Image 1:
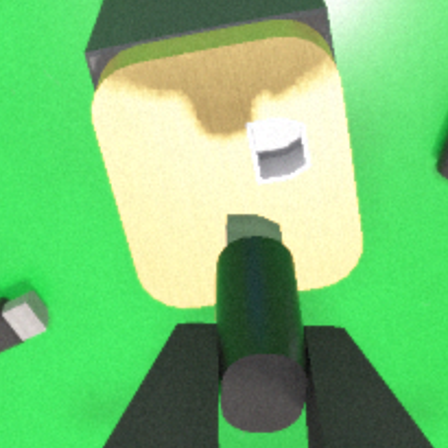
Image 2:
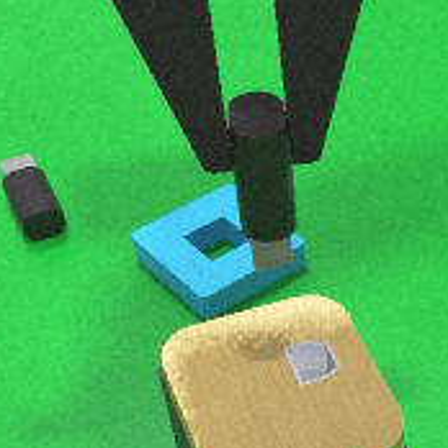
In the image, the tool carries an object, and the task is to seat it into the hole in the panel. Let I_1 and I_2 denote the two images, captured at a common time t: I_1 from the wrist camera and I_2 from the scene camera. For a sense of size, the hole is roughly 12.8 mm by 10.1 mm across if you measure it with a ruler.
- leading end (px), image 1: (251, 243)
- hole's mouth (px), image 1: (279, 149)
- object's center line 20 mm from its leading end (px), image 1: (257, 315)
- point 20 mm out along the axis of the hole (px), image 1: (286, 195)
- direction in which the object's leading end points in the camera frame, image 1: [0.01, -0.64, 0.77]
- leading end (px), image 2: (271, 251)
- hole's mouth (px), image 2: (313, 360)
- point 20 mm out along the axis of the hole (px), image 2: (307, 303)
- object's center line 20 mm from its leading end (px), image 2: (264, 182)
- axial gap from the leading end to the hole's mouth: 37.3 mm
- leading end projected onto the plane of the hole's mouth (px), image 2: (285, 363)
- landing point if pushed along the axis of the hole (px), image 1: (245, 148)
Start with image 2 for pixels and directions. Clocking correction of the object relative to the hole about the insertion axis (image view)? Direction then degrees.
CCW 13 deg
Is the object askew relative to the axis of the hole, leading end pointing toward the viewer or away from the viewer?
away
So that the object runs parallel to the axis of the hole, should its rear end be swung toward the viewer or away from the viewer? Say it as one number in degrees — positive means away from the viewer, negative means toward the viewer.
+2
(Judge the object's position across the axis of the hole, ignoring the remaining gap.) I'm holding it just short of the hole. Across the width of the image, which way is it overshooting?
To the left.
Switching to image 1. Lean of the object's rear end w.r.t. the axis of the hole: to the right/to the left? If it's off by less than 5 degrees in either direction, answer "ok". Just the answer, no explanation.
ok
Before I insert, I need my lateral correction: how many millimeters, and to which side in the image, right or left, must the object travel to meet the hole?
7.1 mm, right
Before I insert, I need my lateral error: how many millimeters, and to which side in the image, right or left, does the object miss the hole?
7.1 mm, left
